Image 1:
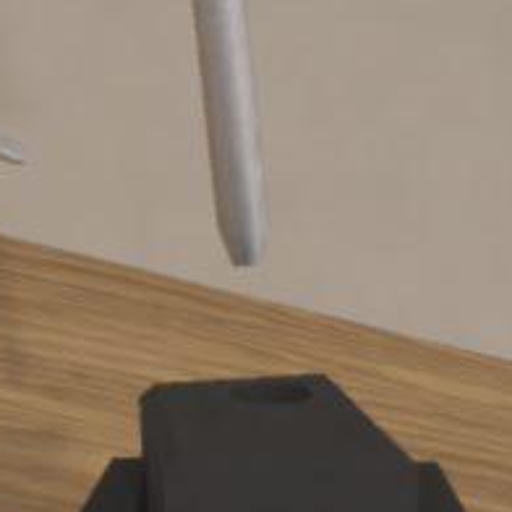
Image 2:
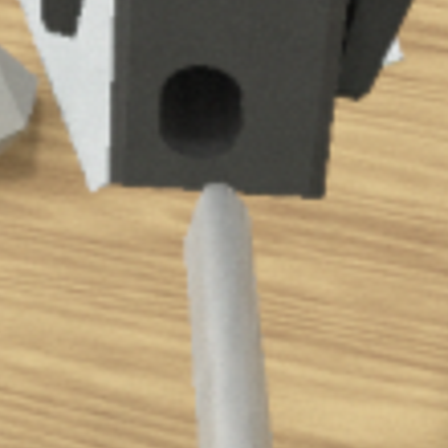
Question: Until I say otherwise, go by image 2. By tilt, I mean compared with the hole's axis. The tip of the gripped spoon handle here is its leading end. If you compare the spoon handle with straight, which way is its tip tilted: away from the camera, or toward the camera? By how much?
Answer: Away from the camera, 5 degrees
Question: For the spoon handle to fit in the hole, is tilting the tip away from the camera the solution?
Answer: No
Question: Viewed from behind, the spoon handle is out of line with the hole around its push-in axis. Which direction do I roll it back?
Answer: Counterclockwise
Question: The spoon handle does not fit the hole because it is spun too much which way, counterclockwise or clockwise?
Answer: clockwise
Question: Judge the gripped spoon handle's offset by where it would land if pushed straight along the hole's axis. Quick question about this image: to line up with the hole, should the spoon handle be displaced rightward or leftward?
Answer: It should be displaced leftward.
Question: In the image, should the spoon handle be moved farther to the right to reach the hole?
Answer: No
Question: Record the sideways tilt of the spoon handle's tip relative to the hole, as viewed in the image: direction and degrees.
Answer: Left, 5°
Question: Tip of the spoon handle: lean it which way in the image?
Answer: Right
